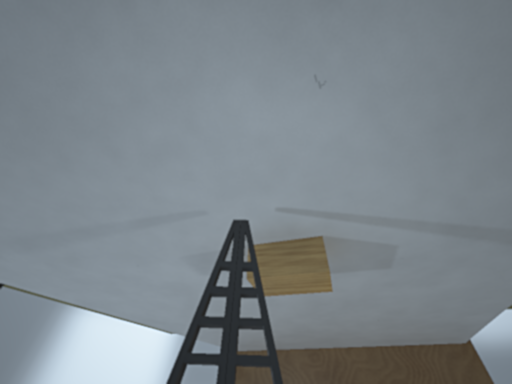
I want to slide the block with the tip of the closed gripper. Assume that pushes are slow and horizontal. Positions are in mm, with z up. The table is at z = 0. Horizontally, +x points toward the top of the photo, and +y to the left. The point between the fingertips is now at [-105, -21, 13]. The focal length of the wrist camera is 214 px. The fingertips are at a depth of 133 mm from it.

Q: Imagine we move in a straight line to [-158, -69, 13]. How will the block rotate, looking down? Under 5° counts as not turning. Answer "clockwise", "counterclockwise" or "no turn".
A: clockwise

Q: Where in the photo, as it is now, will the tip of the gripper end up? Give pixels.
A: [304, 262]

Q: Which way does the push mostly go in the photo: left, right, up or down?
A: right

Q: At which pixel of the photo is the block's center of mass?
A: [290, 268]

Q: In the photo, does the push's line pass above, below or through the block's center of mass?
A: Above it

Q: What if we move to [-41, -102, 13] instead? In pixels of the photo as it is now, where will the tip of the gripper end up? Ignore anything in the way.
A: [436, 132]

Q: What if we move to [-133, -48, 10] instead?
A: [281, 241]
